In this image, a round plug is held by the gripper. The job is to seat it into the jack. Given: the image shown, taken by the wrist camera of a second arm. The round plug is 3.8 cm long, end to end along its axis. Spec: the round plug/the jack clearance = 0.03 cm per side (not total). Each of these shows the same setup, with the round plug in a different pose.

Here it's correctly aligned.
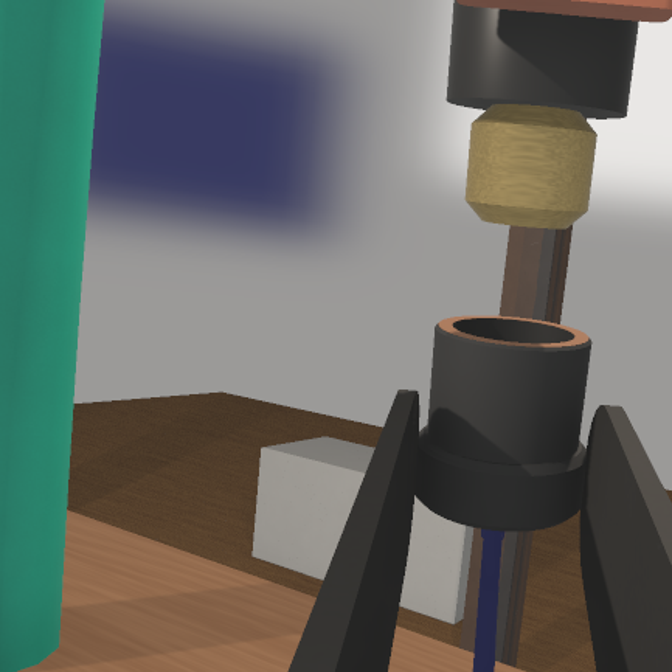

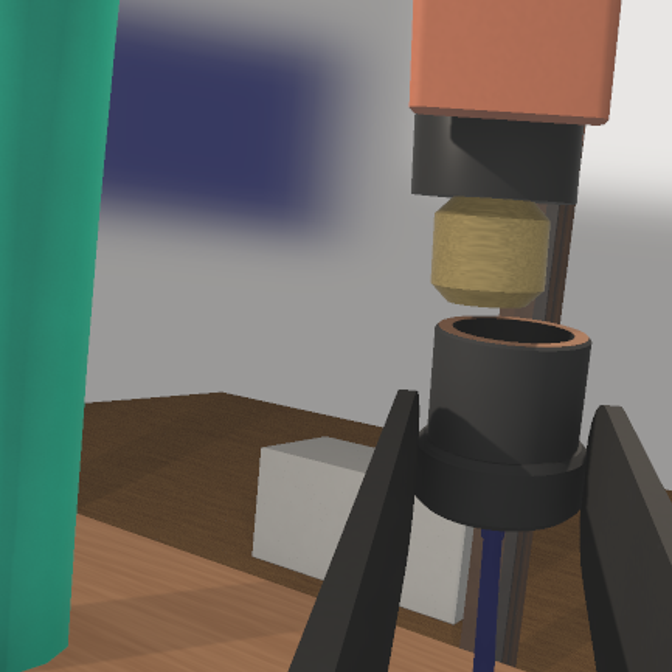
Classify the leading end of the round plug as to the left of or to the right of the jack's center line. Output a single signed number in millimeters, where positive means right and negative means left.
-4.0
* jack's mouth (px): (513, 330)

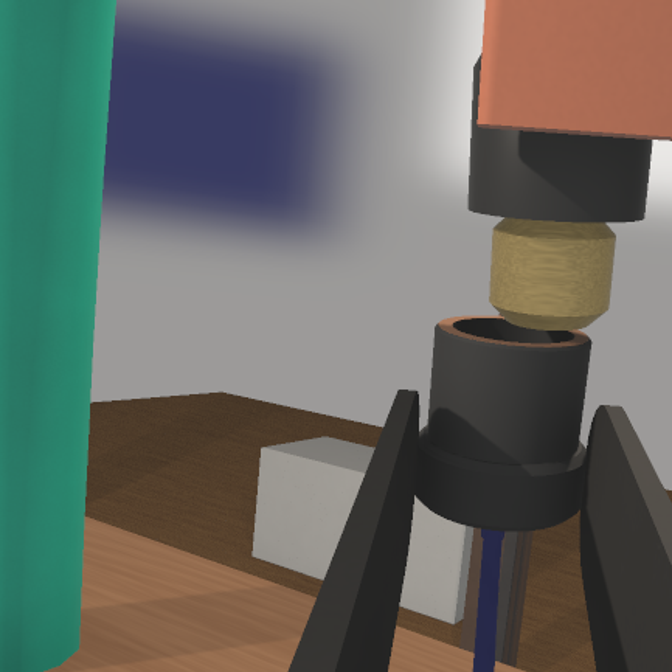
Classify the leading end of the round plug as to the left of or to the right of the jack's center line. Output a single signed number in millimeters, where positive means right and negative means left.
4.3
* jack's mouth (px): (513, 330)

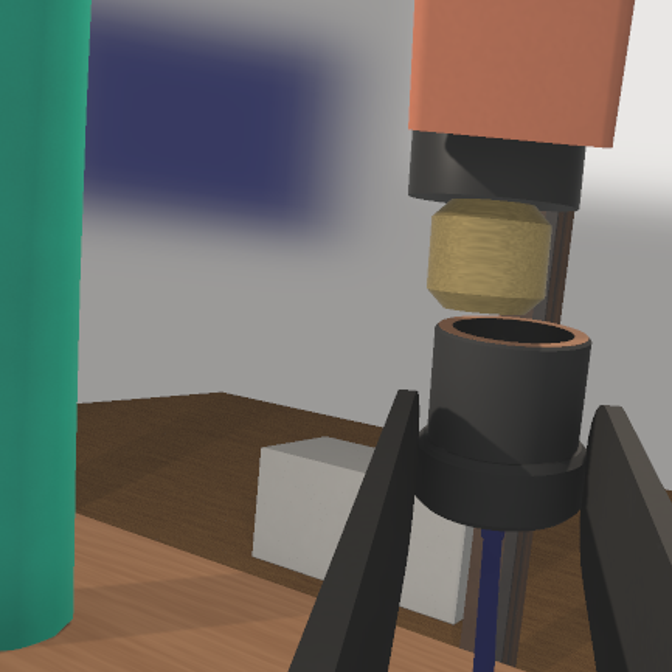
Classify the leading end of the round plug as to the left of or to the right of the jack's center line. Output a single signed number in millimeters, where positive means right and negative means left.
-4.1
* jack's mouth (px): (513, 330)

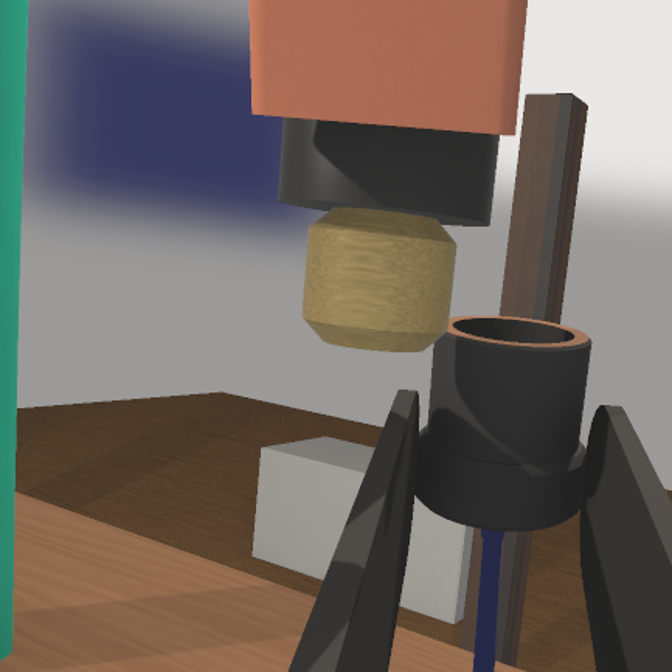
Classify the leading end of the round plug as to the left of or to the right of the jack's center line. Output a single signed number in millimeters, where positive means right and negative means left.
-16.5
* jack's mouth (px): (513, 330)

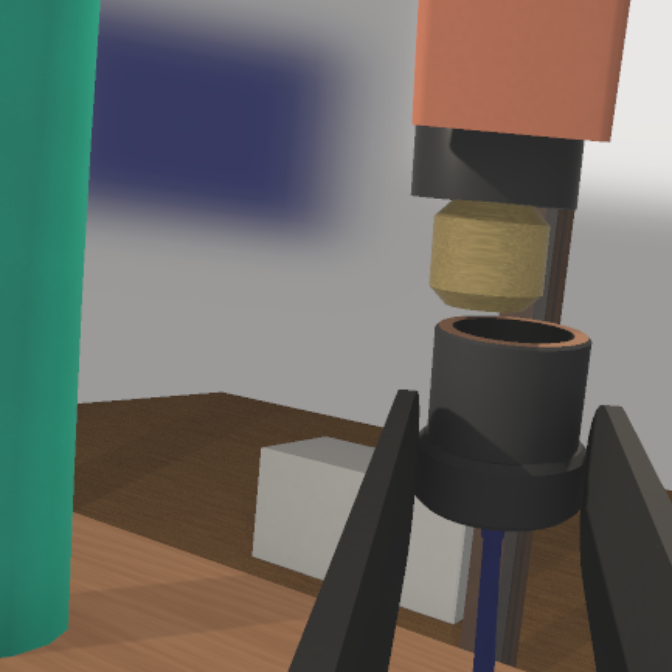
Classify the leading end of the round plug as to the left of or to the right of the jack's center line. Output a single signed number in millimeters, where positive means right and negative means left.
-4.2
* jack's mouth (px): (513, 330)

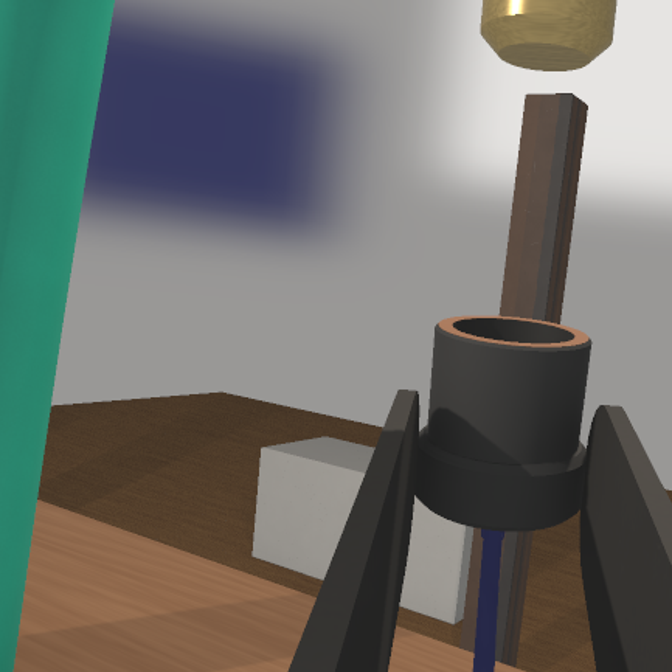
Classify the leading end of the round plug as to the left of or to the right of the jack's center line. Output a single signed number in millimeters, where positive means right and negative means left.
0.3
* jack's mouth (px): (513, 330)

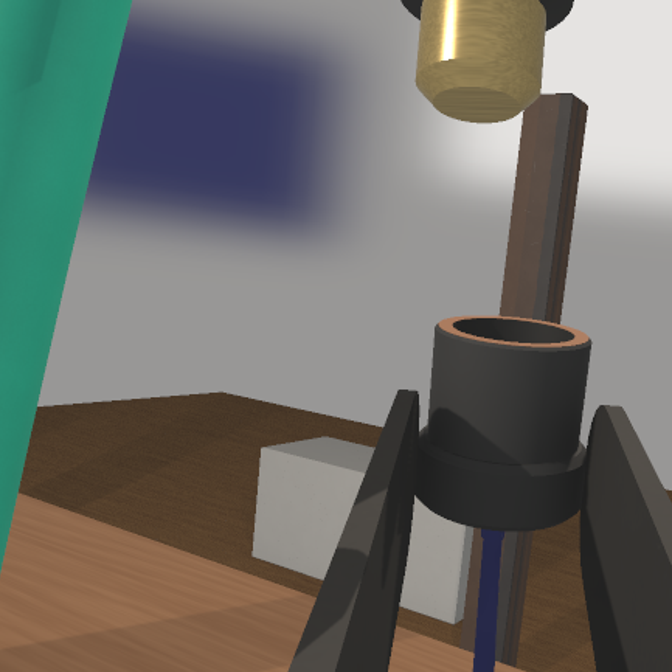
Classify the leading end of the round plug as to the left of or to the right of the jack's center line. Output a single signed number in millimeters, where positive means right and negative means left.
-7.4
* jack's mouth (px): (513, 330)
